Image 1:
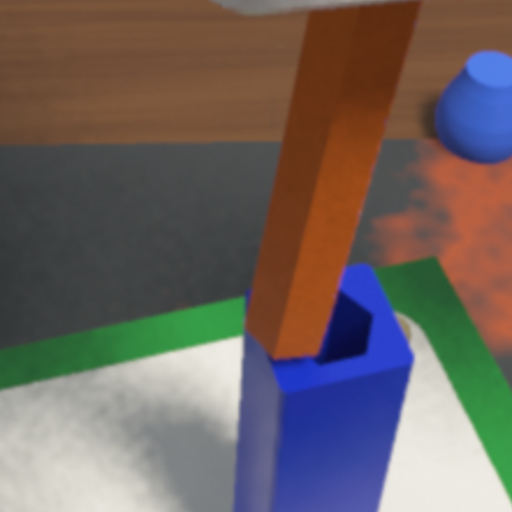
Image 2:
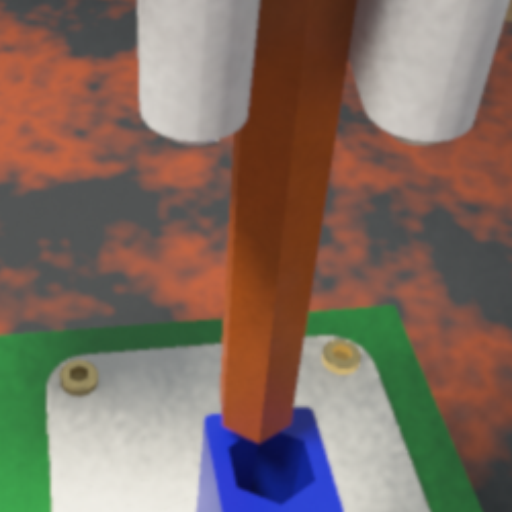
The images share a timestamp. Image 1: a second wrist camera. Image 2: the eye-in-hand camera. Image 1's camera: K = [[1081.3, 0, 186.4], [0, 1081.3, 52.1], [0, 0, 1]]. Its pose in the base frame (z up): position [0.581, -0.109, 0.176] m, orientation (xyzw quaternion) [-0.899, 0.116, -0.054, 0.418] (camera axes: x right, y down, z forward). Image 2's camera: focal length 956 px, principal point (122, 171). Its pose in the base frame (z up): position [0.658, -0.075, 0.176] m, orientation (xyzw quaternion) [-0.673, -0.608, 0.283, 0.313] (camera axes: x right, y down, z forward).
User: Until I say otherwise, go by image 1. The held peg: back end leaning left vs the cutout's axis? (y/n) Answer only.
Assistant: No
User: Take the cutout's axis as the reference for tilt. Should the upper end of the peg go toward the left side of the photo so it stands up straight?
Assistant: Yes
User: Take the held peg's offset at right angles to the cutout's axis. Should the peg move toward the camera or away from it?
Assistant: away
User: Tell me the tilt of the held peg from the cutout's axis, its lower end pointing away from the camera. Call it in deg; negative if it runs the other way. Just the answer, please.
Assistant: 1
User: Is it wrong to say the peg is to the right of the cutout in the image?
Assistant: Yes
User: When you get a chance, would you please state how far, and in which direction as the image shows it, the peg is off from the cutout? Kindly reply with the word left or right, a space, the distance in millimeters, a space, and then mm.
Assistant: left 3.5 mm
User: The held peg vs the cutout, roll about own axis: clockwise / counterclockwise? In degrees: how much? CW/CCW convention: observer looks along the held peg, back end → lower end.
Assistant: Clockwise, 6°
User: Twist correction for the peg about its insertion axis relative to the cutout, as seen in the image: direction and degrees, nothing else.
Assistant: counterclockwise 6°
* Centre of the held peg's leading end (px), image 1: (286, 323)
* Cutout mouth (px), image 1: (327, 324)
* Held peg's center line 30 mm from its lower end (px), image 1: (351, 66)
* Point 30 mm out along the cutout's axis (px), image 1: (363, 70)
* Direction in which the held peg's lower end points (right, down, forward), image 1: [-0.08, 0.74, 0.66]
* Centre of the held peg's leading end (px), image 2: (254, 408)
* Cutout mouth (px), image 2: (271, 463)
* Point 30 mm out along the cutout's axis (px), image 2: (311, 238)
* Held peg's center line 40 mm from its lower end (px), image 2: (287, 90)
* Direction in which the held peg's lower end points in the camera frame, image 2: [0.04, 0.71, 0.70]
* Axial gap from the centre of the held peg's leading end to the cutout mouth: 3.0 mm
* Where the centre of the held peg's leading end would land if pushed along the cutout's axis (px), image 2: (252, 426)
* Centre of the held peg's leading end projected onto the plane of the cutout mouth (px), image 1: (284, 344)
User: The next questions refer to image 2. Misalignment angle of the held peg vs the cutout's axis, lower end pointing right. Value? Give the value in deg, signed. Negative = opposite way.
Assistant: 1
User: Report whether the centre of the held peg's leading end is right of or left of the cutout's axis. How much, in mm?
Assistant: Left, 2.4 mm
